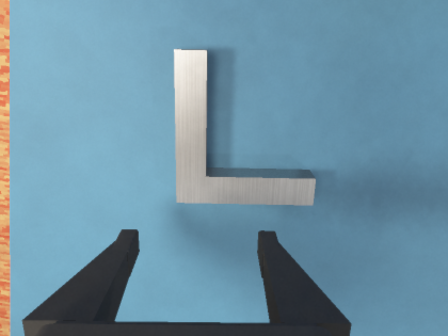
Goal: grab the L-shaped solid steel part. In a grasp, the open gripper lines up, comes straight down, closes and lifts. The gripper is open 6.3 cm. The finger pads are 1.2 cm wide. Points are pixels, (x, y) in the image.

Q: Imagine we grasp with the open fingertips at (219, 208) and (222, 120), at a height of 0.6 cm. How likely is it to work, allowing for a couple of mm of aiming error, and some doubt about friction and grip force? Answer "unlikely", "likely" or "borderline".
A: borderline
